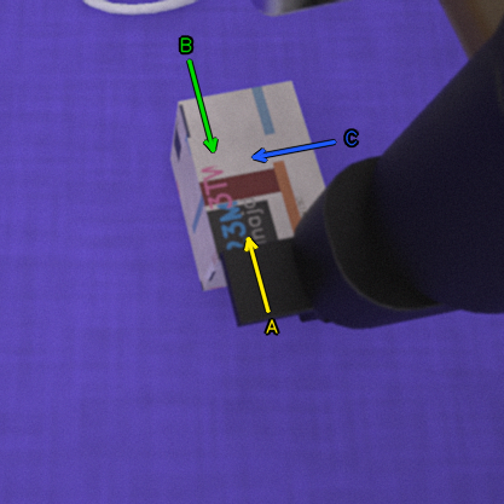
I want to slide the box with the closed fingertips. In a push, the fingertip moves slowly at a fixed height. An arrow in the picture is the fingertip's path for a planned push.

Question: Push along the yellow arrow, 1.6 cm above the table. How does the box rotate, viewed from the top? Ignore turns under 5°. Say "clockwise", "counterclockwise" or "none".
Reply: none

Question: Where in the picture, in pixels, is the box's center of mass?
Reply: (244, 192)

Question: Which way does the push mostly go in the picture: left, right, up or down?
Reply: up

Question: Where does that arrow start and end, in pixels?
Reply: From (268, 311) to (248, 239)
